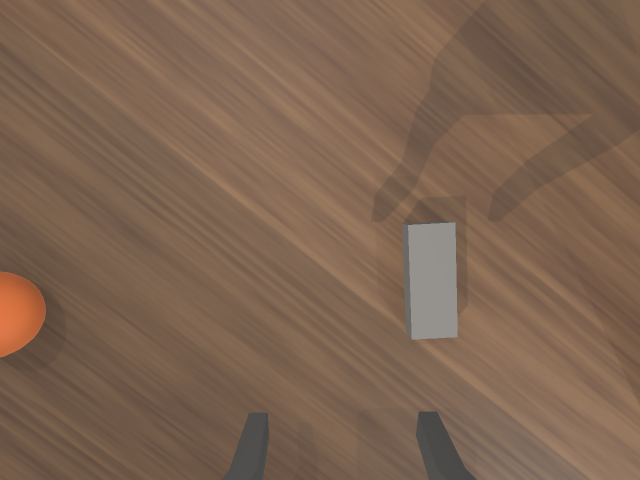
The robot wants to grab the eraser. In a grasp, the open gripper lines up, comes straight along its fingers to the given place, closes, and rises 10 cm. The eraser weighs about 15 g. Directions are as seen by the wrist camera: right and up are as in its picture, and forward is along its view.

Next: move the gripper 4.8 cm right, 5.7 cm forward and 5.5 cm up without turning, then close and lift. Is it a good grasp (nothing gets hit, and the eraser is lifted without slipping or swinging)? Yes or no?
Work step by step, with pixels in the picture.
Open fingertips: (376, 262) and (479, 261)
Their height above the table: 1.1 cm
Way in: clear.
The fingers overlap it by 0.3 cm from their tips.
Width at the pads: 2.3 cm
Once gripped, the pads press on it head-on.
Weight: about 15 g
Center of mass: (429, 279)
The pads can hold that.
Answer: Yes

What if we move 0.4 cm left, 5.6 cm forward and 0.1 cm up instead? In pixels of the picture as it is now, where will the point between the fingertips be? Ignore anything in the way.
(328, 367)

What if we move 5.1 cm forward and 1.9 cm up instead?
(336, 334)
